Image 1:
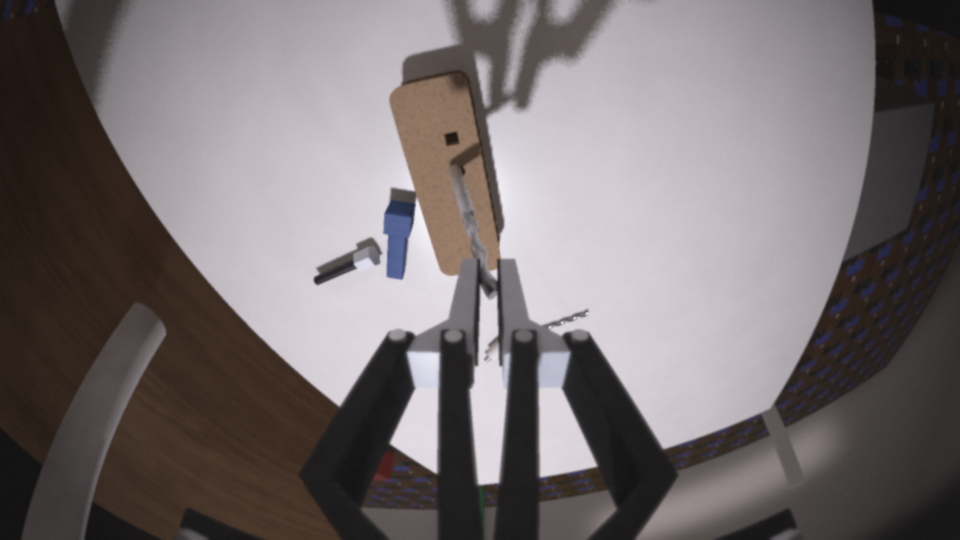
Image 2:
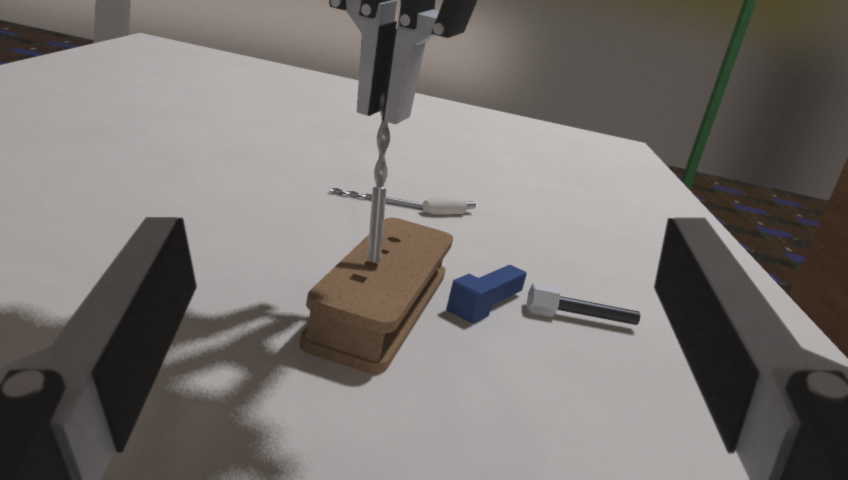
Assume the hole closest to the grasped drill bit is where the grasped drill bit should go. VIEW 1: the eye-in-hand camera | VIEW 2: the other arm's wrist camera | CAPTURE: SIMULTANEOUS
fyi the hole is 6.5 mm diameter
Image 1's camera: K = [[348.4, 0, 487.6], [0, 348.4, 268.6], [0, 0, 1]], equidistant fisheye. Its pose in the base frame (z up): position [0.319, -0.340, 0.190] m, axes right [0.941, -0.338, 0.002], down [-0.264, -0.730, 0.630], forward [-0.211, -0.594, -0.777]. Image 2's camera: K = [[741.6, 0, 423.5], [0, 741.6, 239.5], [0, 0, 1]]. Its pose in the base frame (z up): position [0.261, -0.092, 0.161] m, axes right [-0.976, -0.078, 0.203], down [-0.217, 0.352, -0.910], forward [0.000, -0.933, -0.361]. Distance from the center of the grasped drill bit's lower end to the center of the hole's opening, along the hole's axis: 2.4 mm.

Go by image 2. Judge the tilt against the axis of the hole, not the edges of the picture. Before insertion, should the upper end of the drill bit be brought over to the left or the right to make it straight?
right
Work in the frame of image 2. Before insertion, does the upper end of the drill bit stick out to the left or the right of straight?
left
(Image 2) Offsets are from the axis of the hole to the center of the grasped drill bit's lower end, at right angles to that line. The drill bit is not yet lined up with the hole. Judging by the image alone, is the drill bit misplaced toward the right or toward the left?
Toward the right
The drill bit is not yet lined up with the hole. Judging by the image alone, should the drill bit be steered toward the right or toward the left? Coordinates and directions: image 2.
Toward the left
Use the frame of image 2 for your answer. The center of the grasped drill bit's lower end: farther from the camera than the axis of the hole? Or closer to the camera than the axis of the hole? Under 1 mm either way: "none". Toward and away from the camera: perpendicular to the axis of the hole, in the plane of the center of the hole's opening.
Closer
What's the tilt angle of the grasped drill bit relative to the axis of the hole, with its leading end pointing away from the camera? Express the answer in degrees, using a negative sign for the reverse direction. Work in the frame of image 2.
-20
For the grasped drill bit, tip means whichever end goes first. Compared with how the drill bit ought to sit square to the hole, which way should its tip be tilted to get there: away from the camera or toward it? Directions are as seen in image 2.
Away from the camera
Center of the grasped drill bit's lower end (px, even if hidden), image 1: (454, 168)
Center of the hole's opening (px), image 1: (459, 171)
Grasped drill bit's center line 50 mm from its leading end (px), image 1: (476, 242)
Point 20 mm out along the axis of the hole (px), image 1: (456, 188)
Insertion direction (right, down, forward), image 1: [0.00, -0.63, 0.78]
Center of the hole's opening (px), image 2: (371, 264)
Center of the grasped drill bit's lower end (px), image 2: (373, 262)
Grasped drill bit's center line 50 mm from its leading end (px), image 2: (382, 152)
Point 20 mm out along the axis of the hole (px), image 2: (379, 223)
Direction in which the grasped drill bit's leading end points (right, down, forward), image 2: [-0.08, 1.00, 0.02]
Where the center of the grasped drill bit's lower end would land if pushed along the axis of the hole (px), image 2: (372, 267)
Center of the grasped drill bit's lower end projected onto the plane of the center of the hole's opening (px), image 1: (454, 166)
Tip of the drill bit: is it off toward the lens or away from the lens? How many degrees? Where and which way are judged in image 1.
Toward the lens, 13°
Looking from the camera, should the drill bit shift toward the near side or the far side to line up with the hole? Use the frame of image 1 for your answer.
Far side
